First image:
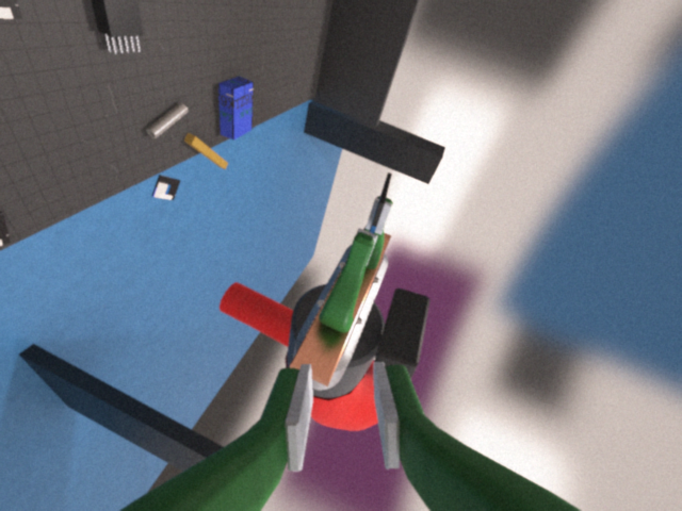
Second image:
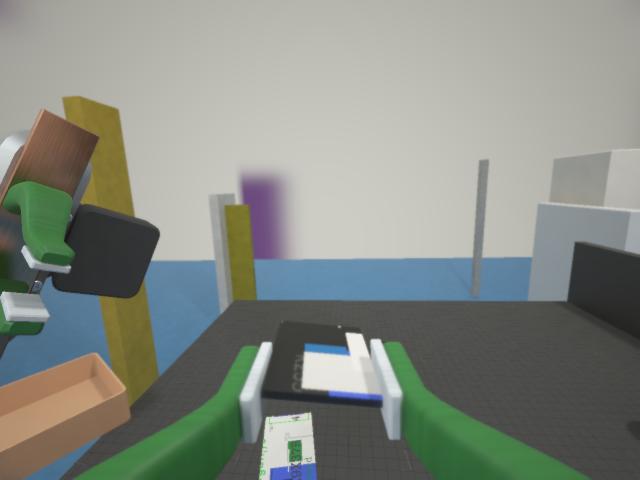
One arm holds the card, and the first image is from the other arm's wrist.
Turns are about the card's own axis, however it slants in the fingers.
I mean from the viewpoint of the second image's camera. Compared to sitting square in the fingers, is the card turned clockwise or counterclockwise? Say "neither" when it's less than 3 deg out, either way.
Clockwise

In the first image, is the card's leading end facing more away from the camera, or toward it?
Toward

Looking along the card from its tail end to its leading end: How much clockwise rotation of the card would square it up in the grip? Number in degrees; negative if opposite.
-8

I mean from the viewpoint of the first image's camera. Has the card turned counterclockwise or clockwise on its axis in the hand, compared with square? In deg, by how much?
Counterclockwise, 8 deg
